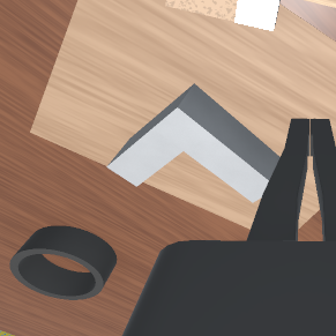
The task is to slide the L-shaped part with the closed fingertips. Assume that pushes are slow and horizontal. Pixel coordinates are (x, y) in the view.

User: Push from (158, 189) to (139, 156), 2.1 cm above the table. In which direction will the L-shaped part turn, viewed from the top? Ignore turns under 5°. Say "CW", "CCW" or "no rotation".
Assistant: CW
